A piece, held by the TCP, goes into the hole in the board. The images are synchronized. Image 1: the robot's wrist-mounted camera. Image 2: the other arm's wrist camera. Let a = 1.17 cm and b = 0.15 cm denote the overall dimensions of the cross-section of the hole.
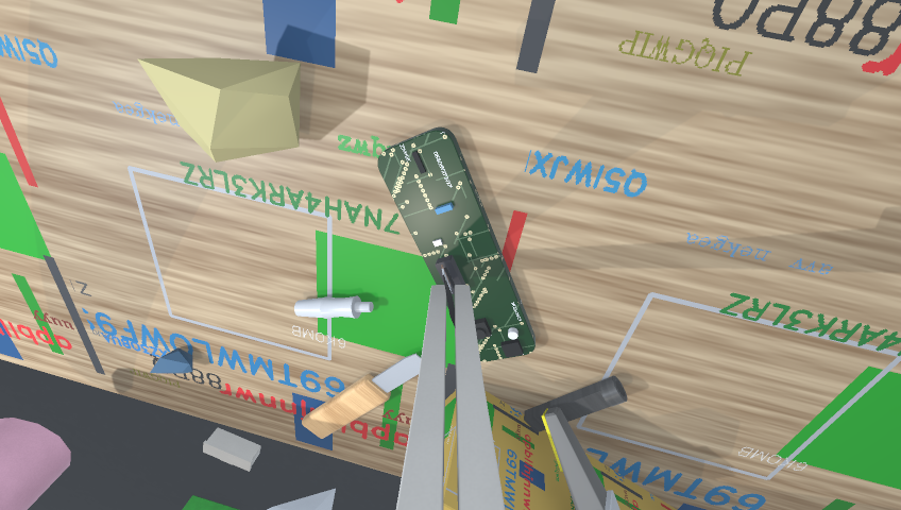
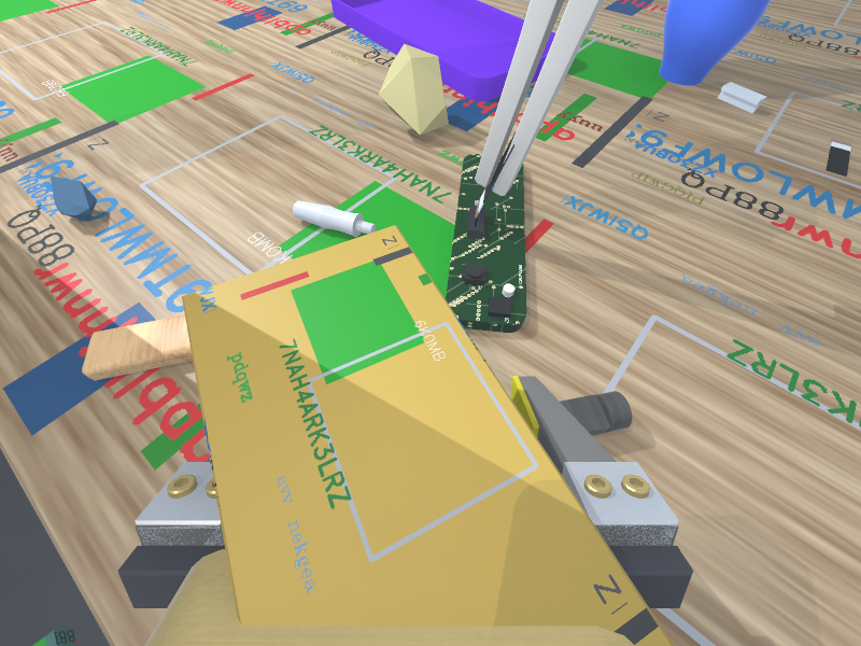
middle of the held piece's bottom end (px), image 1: (445, 274)
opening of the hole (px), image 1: (449, 278)
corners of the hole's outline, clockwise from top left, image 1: (443, 268), (446, 267), (455, 287), (453, 288)
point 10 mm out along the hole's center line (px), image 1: (445, 289)
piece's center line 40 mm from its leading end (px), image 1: (454, 324)
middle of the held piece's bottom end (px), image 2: (476, 210)
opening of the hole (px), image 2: (476, 218)
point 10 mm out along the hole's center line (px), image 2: (478, 202)
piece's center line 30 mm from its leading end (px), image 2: (502, 162)
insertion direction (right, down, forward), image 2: [0.00, 0.56, 0.83]
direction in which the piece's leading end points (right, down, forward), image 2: [-0.28, 0.47, 0.84]
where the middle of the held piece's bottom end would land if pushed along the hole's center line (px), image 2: (476, 213)
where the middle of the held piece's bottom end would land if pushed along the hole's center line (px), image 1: (446, 272)
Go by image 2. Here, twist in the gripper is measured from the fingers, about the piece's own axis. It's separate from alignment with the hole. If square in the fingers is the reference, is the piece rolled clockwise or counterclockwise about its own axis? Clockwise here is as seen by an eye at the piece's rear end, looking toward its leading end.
counterclockwise
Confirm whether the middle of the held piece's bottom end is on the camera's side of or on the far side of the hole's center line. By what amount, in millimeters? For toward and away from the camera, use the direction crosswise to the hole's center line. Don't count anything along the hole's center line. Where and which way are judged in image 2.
far side, 3.6 mm
